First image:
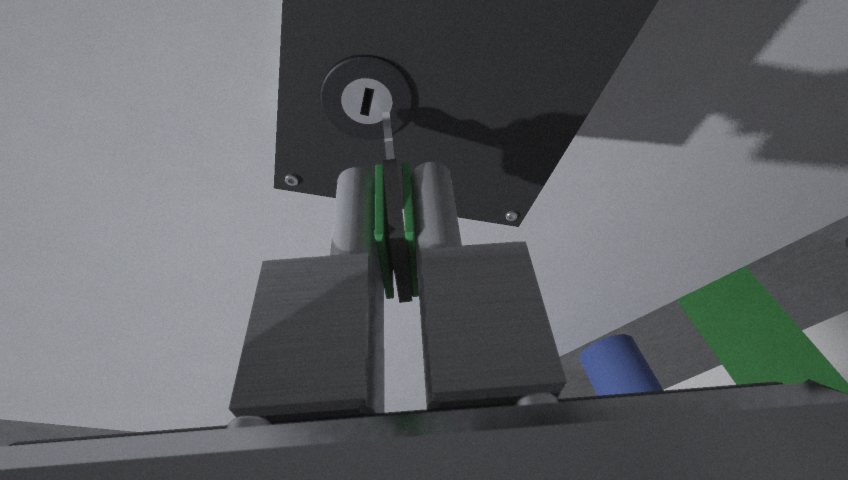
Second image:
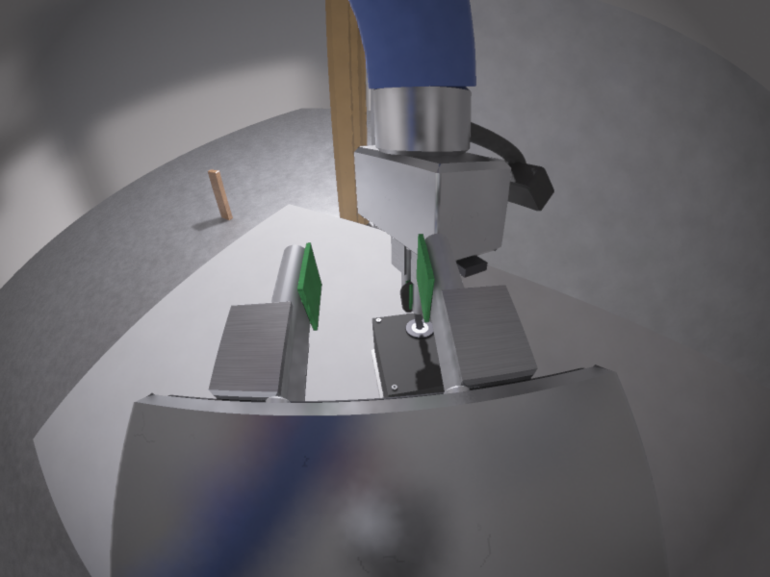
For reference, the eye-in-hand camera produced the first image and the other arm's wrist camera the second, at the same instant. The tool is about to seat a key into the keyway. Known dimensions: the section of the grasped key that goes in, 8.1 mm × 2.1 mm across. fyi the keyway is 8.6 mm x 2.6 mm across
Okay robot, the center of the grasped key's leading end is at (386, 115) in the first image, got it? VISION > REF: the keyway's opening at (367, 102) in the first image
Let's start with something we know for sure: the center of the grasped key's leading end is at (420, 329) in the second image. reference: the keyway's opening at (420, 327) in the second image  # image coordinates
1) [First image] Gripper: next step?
Tilt the key's tail end 4° left and 8° to the near side, pivoting on its tip. Twist it 18° clockwise, as seen from its tail end. Shift the key 5.3 mm left and 2.1 mm to the near side. Then push it straight in.

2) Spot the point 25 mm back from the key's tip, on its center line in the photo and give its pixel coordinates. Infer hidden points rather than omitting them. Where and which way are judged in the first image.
(393, 184)

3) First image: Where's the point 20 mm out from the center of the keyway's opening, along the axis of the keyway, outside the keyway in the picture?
(365, 145)

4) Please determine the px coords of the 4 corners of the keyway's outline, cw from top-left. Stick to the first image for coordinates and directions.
(365, 87), (374, 89), (368, 116), (359, 114)

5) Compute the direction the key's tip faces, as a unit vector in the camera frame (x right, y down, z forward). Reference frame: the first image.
[-0.12, -0.83, 0.55]

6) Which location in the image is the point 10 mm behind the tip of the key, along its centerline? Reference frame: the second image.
(419, 321)

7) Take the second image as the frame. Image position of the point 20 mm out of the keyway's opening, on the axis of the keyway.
(420, 309)

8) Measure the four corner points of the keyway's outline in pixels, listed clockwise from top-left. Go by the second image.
(414, 327), (424, 325), (425, 327), (415, 329)

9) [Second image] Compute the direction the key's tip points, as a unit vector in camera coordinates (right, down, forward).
[0.14, 0.76, 0.63]

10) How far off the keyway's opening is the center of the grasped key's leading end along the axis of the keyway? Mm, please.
3.1 mm

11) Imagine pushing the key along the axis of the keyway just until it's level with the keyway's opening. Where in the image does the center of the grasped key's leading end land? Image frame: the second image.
(420, 331)

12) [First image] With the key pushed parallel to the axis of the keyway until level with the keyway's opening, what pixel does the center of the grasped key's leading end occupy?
(386, 109)

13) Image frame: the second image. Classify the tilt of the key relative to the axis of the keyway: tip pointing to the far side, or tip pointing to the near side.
Far side

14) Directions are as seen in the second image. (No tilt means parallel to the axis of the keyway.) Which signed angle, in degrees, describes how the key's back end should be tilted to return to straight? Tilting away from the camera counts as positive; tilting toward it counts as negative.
+7°
